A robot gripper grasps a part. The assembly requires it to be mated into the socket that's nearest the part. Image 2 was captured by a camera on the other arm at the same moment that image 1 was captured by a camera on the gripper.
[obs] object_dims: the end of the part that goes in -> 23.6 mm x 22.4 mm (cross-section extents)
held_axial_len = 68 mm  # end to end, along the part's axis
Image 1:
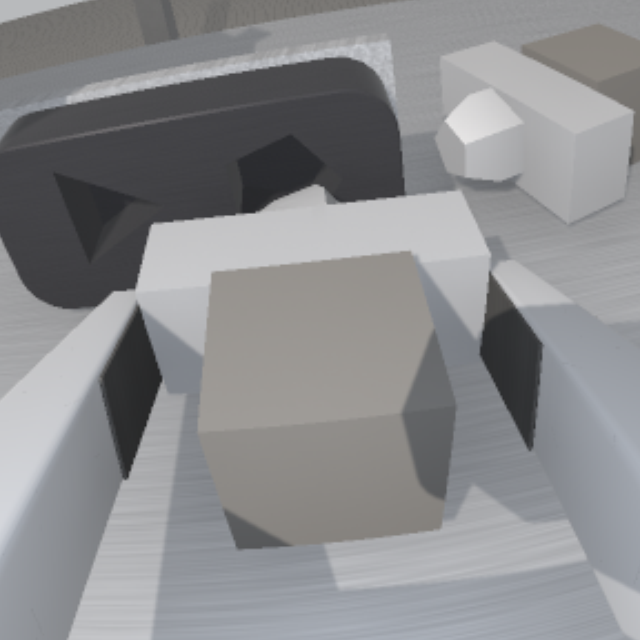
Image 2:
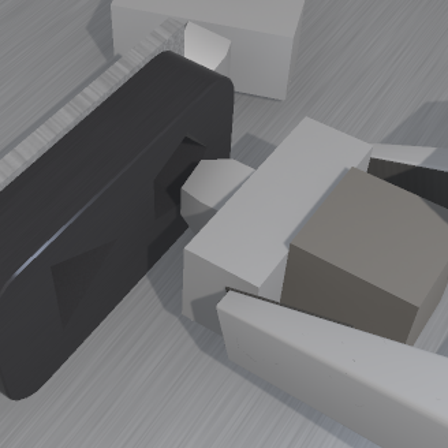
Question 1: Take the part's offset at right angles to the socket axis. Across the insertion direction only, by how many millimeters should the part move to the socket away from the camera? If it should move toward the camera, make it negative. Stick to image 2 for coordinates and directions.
-8 mm
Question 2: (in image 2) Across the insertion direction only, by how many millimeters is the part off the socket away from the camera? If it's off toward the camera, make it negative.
+8 mm
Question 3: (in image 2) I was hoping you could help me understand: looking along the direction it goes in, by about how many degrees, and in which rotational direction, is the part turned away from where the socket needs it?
3° clockwise
